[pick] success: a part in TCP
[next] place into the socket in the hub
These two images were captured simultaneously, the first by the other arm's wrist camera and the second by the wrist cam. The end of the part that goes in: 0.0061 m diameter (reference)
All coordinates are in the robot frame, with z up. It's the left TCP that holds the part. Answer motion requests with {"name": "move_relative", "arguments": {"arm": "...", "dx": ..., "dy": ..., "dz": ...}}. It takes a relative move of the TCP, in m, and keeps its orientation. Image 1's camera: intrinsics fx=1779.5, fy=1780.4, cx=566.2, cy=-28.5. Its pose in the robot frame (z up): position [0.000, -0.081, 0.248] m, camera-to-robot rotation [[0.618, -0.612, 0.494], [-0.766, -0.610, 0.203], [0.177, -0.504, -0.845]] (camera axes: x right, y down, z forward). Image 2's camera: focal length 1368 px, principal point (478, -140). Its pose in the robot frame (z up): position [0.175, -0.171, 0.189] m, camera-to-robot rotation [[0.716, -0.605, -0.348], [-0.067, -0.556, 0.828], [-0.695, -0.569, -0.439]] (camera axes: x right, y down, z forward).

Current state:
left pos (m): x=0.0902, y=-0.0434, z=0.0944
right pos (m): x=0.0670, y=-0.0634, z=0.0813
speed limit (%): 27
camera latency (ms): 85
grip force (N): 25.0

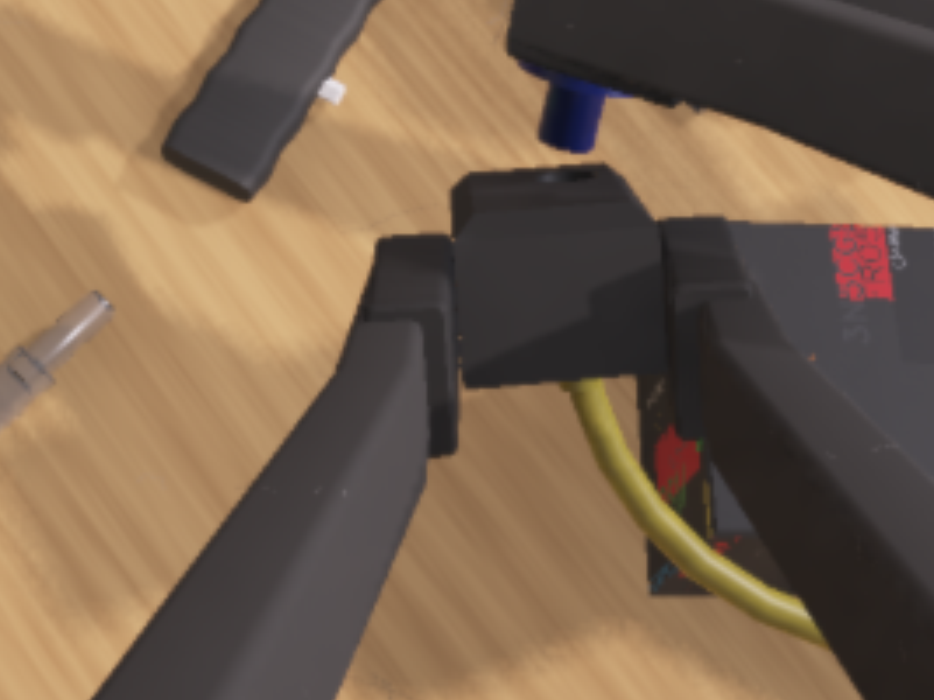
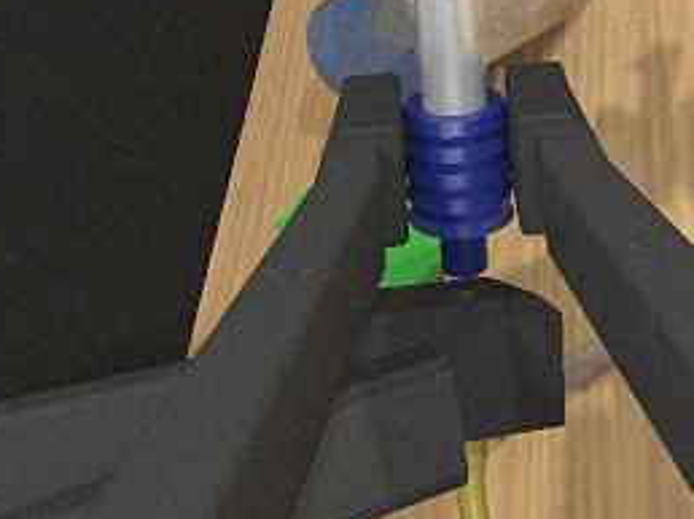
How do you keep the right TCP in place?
{"name": "move_relative", "arguments": {"arm": "right", "dx": 0.0000, "dy": 0.0000, "dz": 0.0000}}
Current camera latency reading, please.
85 ms
